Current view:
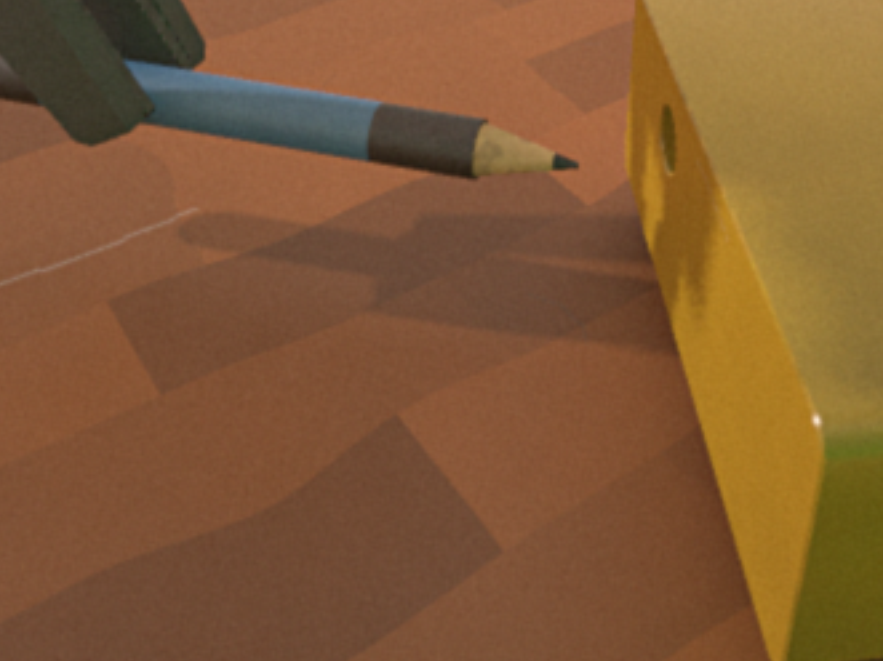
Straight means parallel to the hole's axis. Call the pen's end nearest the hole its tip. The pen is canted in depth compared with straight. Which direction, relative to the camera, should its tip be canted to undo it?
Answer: Away from the camera
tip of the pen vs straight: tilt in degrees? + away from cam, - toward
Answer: -16°
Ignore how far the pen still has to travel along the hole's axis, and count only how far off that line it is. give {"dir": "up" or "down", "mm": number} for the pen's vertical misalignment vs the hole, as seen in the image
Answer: {"dir": "down", "mm": 3}
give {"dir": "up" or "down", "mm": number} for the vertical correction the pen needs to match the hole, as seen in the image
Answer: {"dir": "up", "mm": 3}
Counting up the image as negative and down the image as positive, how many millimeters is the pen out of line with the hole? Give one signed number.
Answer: +3 mm
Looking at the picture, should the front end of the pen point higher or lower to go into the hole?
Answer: higher
